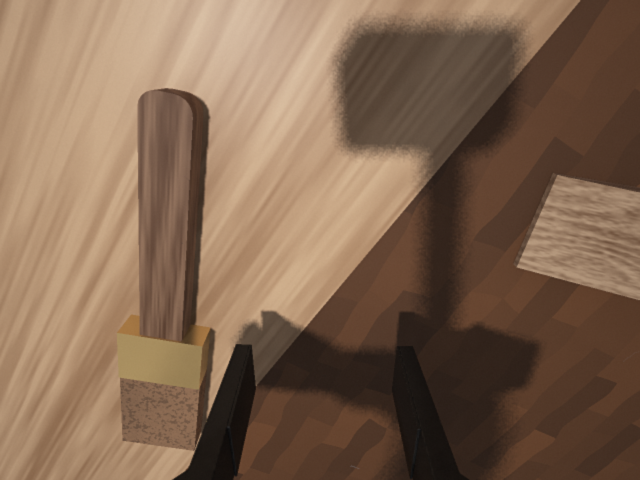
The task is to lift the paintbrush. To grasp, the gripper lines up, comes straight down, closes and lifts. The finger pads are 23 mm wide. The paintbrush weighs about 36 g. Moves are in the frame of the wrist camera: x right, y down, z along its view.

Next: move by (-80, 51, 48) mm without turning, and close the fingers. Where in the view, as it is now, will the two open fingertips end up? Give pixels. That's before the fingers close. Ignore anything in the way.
(117, 433) and (222, 435)

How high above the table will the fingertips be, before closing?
7 mm

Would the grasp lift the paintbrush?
Yes.
